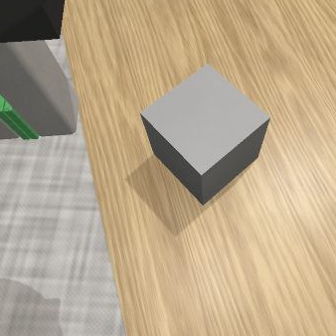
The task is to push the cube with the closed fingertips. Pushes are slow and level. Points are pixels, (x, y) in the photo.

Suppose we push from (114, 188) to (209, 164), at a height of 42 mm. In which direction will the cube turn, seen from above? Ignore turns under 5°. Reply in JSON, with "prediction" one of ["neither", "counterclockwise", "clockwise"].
{"prediction": "counterclockwise"}
